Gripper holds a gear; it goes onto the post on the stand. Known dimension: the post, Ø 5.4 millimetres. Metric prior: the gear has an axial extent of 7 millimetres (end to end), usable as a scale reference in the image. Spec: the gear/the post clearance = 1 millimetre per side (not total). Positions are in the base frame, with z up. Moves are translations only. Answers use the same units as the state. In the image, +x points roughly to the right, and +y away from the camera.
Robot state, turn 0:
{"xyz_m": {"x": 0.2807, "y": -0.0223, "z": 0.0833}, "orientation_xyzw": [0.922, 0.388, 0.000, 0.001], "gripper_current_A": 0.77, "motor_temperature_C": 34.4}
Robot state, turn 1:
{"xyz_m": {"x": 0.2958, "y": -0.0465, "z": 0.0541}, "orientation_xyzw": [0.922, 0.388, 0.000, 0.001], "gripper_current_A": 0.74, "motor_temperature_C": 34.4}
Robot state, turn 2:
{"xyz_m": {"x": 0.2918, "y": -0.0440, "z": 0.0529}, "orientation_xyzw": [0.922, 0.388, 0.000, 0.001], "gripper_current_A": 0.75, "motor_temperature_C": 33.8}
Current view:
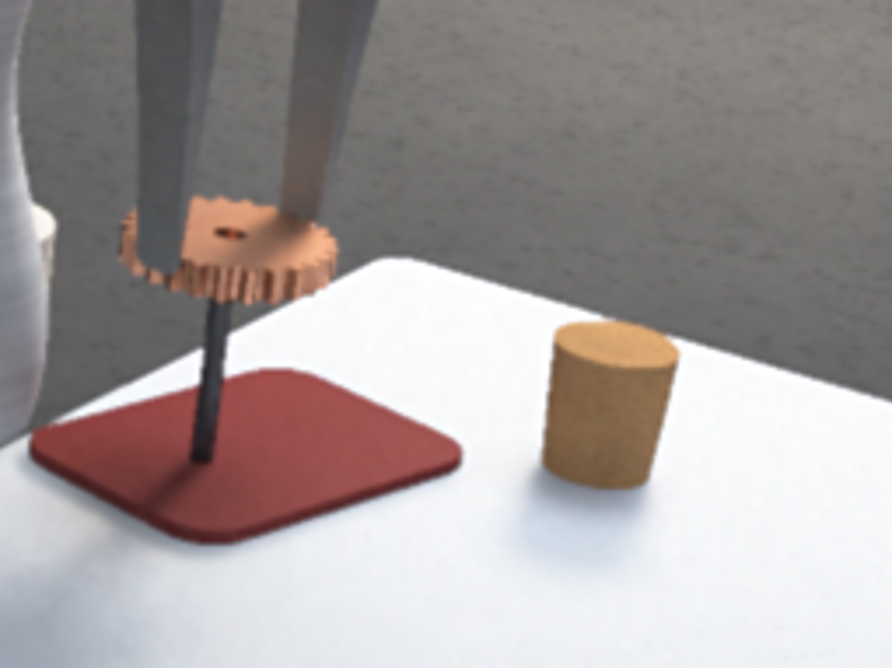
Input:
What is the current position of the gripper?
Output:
{"x": 0.2918, "y": -0.0440, "z": 0.0529}
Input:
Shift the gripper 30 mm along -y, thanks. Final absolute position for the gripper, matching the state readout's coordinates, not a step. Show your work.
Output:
Now at {"x": 0.2918, "y": -0.0440, "z": 0.0529}
Move by {"x": 0.0000, "y": -0.0300, "z": 0.0000}
x: 0.2918 + 0.0000 = 0.2918
y: -0.0440 - 0.0300 = -0.0740
z: 0.0529 + 0.0000 = 0.0529
Final answer: {"x": 0.2918, "y": -0.0740, "z": 0.0529}
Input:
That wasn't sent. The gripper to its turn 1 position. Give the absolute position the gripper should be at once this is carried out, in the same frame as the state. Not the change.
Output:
{"x": 0.2958, "y": -0.0465, "z": 0.0541}
